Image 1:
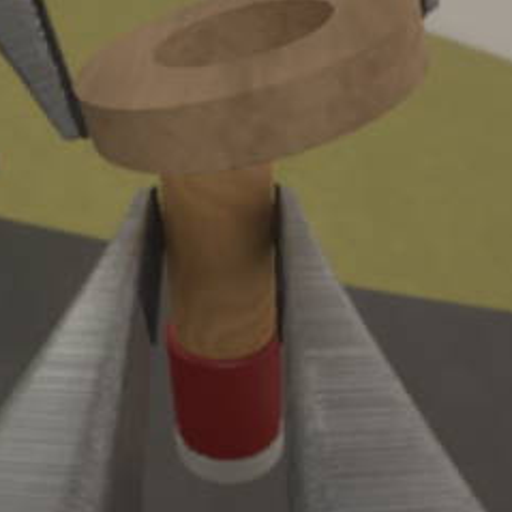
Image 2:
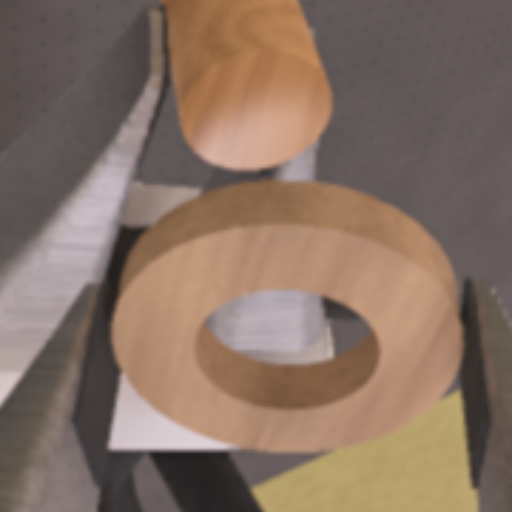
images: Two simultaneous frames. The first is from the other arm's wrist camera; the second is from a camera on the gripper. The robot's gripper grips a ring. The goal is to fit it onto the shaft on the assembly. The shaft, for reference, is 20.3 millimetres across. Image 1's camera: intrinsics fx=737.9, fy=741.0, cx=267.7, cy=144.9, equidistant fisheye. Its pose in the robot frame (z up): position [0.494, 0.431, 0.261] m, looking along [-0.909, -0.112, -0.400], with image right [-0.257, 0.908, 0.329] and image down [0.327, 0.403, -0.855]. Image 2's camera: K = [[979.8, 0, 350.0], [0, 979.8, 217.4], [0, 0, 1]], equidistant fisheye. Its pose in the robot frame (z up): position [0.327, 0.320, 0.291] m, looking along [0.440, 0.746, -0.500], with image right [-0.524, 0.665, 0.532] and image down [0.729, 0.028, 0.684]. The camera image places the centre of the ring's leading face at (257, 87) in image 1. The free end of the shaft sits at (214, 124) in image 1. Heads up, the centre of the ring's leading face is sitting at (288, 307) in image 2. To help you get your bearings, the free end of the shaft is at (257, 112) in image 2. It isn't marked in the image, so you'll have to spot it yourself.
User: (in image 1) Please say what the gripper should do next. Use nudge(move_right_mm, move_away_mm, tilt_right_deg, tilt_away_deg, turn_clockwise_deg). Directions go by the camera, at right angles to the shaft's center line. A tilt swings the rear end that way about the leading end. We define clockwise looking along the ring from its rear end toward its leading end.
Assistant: nudge(-6.8, 22.1, 14, 0, 0)
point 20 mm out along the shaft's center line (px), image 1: (210, 10)
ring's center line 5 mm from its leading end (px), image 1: (248, 53)
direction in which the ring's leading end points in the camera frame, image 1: [0.24, 0.88, 0.42]
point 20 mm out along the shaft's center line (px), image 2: (286, 218)
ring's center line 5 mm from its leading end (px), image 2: (287, 335)
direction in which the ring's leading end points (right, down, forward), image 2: [-0.01, -0.67, 0.74]
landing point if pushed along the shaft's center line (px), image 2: (269, 231)
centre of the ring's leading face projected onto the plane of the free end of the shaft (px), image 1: (259, 184)

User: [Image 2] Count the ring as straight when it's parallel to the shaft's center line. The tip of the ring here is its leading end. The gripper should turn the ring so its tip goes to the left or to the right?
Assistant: So the tip goes to the left.

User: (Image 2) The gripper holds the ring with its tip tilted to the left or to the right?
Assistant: The tip is tilted to the right.
